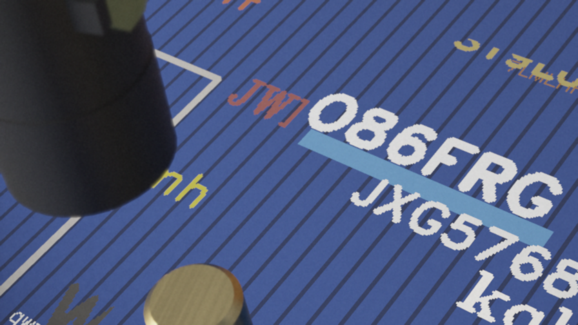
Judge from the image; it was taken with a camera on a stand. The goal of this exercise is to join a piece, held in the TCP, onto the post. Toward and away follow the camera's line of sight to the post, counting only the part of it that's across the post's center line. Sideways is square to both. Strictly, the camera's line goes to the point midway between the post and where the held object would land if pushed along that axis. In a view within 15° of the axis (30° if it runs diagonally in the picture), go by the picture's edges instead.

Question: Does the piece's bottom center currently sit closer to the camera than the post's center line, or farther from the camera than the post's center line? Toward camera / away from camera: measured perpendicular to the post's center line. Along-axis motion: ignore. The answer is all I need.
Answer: closer
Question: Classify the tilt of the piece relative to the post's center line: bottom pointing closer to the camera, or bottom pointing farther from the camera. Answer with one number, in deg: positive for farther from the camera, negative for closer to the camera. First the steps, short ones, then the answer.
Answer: If it were straight, the piece would be seen about 47° from end-on
It's seen about 50° from end-on
Its top leans 50 - 47 = 3° farther from the camera, so its bottom points closer to the camera
Final answer: -3
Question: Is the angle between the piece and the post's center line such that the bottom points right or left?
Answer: left
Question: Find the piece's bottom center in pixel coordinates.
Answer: (90, 154)
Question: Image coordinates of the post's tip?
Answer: (191, 298)
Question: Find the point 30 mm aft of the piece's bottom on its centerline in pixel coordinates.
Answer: (49, 30)
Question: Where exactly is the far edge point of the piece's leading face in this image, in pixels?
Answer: (72, 104)
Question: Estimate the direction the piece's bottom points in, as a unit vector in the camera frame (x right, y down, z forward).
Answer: [0.12, 0.72, 0.68]
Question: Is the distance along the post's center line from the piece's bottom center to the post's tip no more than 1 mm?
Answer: no
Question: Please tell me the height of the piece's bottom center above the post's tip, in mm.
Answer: 70.0 mm
